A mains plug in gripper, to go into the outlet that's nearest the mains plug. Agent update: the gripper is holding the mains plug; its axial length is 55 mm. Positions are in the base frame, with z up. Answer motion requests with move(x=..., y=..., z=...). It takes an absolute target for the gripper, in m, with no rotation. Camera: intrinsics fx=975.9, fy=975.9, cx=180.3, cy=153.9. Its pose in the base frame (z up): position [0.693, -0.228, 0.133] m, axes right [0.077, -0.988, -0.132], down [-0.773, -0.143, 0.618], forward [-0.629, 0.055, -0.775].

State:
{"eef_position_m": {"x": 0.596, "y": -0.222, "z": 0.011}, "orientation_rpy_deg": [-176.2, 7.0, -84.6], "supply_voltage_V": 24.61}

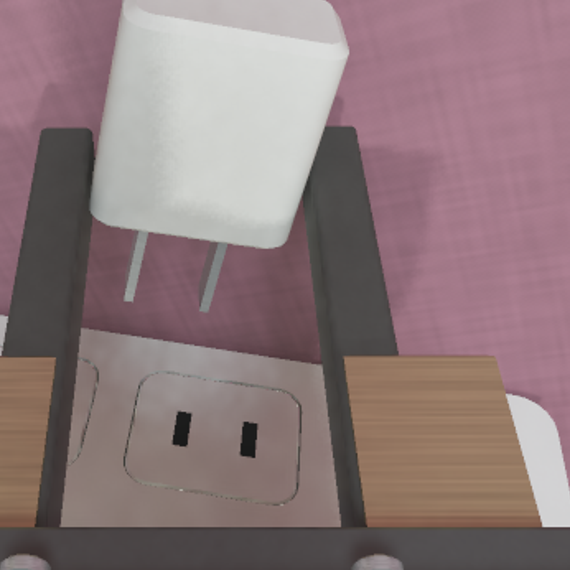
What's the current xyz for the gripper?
{"x": 0.596, "y": -0.222, "z": 0.011}
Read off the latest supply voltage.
24.61 V
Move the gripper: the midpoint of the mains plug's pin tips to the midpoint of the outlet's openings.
move(x=0.562, y=-0.234, z=0.013)
